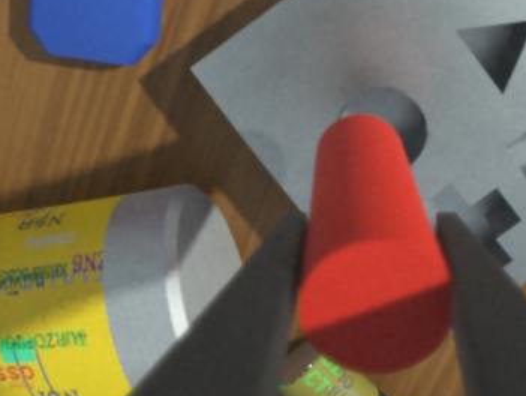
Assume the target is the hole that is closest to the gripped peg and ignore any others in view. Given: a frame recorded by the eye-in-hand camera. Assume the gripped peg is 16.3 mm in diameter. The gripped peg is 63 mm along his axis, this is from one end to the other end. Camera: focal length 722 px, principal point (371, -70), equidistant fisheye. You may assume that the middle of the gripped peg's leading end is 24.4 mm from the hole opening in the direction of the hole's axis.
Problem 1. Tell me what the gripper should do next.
Move the gripped peg 5.2 mm to the right and 2.1 mm toward the bottom of the picture. Then guide it straight in.
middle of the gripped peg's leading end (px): (359, 156)
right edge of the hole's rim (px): (427, 132)
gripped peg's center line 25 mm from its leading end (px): (364, 198)
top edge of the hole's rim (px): (383, 89)
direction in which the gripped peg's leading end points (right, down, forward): [-0.05, 0.04, 1.00]
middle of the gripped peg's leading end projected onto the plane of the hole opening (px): (359, 124)
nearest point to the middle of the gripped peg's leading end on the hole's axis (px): (387, 166)
